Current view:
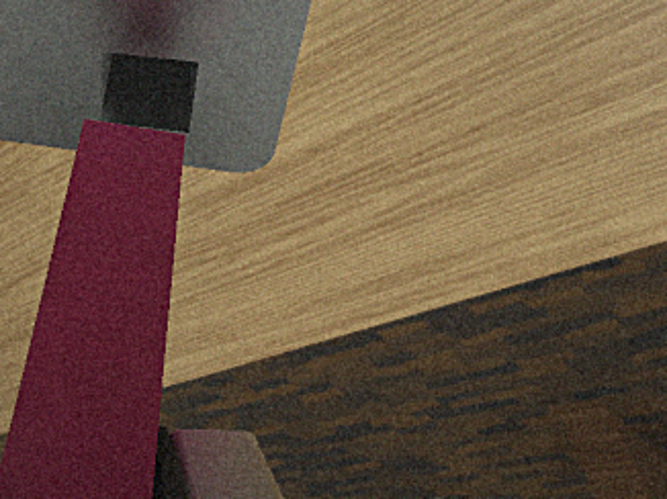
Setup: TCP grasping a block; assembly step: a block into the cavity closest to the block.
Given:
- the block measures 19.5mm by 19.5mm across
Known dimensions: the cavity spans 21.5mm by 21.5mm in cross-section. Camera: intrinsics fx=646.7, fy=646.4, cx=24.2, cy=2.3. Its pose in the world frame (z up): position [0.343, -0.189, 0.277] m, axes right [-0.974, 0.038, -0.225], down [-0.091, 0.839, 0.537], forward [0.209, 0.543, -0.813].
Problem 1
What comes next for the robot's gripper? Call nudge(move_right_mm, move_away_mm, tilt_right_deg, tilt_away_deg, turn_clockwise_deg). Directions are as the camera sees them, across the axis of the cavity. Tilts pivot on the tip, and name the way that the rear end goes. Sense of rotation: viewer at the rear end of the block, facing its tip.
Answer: nudge(1.5, 2.3, 2, -8, 0)

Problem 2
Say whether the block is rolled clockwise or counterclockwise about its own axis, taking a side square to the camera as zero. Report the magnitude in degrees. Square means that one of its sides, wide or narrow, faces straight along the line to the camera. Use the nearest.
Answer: Counterclockwise, 3 degrees

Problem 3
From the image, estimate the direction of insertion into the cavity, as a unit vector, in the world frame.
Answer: [0.00, 0.00, -1.00]

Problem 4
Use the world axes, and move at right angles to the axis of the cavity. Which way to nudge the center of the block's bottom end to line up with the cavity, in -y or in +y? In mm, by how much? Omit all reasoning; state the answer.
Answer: +y, 2.4 mm

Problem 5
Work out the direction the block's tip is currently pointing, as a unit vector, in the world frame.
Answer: [-0.04, -0.14, -0.99]

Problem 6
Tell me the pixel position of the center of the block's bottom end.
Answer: [132, 155]

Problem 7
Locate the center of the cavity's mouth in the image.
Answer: [146, 93]

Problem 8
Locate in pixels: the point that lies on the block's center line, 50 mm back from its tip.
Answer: [87, 430]

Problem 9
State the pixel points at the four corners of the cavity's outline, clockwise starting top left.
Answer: [101, 51], [198, 62], [189, 132], [99, 121]

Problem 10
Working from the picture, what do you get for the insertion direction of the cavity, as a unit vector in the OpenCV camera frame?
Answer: [0.22, -0.54, 0.81]

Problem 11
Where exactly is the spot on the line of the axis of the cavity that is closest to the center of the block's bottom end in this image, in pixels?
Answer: [138, 164]

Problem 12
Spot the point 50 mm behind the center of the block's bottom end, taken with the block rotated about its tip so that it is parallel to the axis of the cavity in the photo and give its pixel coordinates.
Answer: [100, 413]

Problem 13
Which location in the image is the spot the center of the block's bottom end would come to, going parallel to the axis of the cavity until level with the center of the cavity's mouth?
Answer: [140, 84]
